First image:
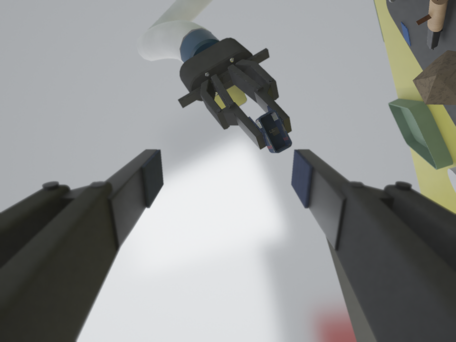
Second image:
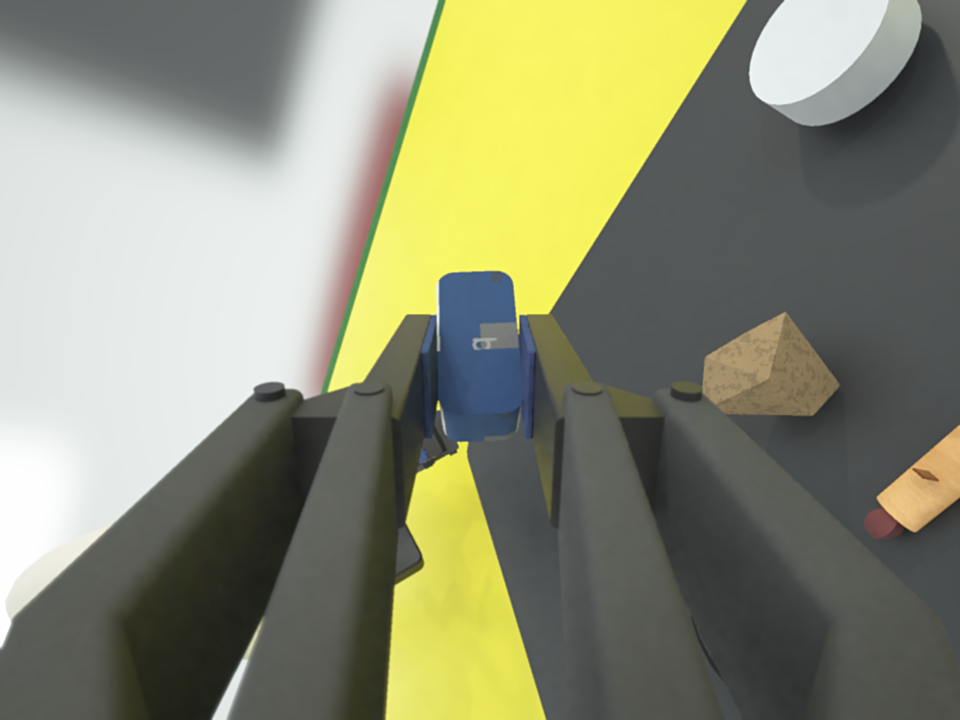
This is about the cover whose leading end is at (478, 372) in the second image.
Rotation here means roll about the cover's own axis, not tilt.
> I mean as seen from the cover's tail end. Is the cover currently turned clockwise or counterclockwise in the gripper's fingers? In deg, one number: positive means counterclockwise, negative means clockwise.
+3
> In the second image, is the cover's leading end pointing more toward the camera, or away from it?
Away
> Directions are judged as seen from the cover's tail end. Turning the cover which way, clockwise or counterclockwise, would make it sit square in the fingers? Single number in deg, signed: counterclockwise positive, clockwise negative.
-3
